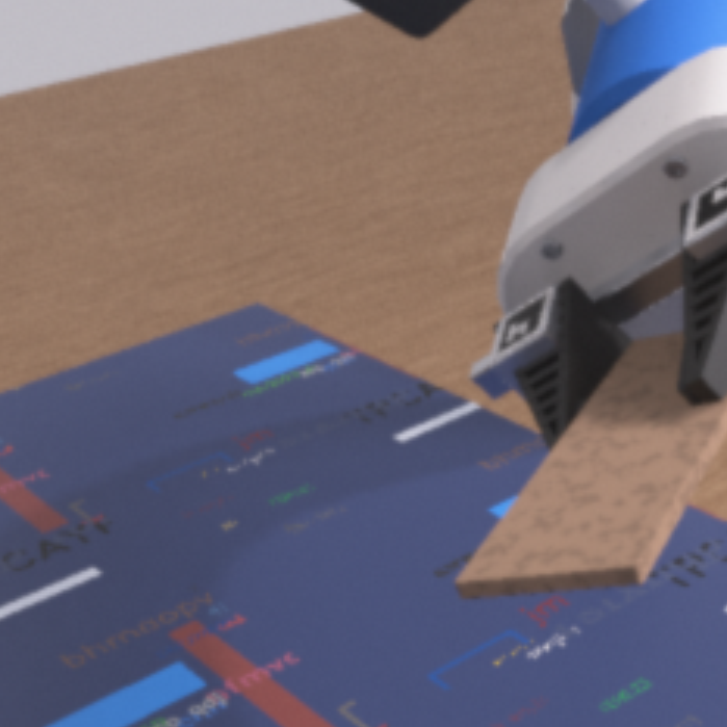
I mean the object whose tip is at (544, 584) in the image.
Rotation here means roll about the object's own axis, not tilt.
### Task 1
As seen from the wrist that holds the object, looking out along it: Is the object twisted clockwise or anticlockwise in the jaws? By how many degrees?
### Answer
Anticlockwise, 18.4°

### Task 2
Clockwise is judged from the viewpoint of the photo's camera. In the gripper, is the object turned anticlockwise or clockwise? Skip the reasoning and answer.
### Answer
Clockwise

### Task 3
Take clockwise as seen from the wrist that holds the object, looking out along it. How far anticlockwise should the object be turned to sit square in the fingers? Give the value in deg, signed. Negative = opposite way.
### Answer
-18.4
